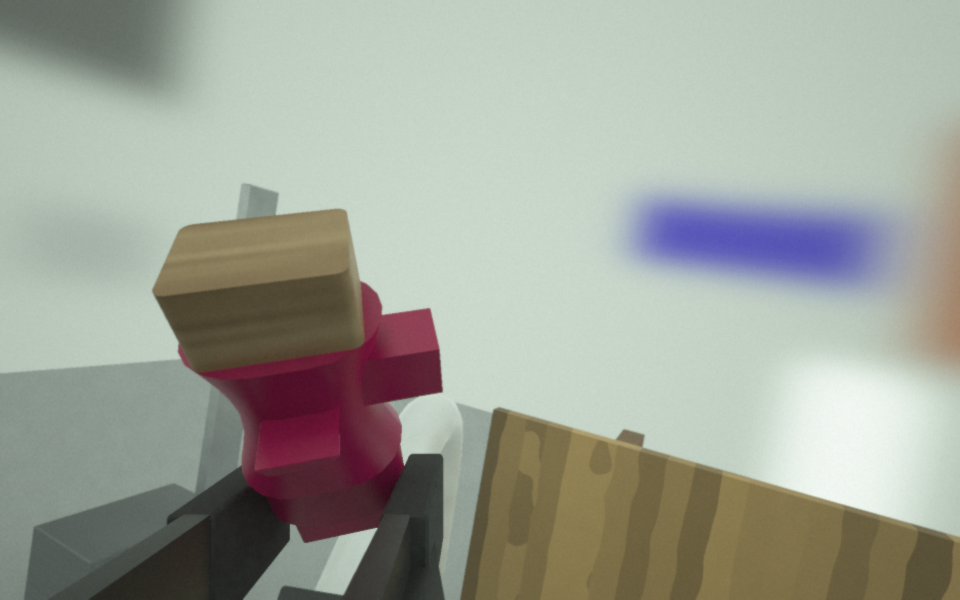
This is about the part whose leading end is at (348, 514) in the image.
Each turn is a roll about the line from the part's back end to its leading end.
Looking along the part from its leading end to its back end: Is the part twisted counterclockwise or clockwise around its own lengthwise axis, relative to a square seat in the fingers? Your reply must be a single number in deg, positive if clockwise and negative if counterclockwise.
+13

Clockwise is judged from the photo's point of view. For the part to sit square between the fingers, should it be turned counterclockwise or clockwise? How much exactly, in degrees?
clockwise, 13°

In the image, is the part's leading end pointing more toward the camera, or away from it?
away
